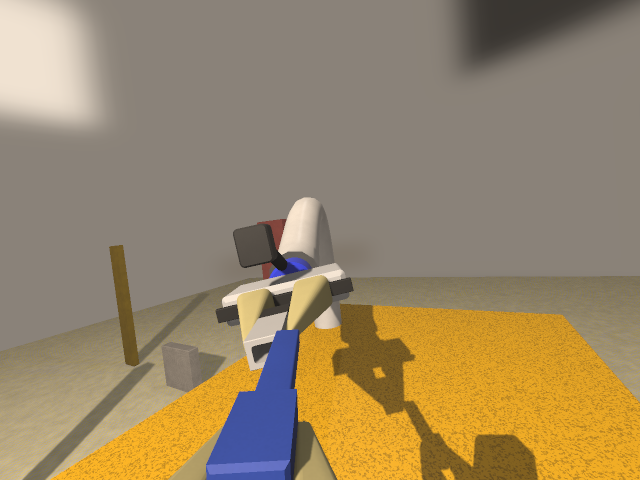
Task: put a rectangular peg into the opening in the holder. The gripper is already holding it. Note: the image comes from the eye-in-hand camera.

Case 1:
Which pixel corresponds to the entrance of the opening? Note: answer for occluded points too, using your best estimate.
[265, 352]
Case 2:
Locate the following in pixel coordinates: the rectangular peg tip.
[288, 337]
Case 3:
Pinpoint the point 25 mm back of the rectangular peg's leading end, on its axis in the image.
[282, 361]
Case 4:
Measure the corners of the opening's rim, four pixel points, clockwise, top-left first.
[250, 346], [275, 340], [280, 358], [254, 364]
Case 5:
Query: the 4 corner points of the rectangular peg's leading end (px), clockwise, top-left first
[277, 330], [298, 330], [298, 343], [277, 344]
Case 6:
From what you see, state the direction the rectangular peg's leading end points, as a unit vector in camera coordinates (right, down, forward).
[-0.03, -0.03, 1.00]
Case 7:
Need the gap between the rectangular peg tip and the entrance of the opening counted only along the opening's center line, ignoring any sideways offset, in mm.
3
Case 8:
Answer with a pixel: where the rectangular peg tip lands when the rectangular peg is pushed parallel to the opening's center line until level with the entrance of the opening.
[288, 335]
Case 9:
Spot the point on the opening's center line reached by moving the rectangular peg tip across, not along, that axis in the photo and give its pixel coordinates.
[264, 354]
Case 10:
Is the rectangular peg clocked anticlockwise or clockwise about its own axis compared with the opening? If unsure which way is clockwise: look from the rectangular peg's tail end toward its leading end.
Clockwise
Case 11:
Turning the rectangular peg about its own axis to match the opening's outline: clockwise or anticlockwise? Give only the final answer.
Anticlockwise
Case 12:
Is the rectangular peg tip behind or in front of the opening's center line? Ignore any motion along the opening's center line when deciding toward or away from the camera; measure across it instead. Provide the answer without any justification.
In front
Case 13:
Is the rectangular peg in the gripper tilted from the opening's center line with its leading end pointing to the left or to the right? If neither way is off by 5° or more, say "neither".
neither
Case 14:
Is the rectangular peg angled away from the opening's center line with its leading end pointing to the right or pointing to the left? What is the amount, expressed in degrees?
0°
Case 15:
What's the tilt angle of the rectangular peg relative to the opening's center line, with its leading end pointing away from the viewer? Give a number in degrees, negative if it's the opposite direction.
0
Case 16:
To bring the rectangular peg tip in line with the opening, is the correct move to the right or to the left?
Left
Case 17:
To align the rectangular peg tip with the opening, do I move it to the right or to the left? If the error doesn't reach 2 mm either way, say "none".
Left
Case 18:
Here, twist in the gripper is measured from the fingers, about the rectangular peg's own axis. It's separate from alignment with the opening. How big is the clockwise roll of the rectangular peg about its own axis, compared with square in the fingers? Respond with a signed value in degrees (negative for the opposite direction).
-2
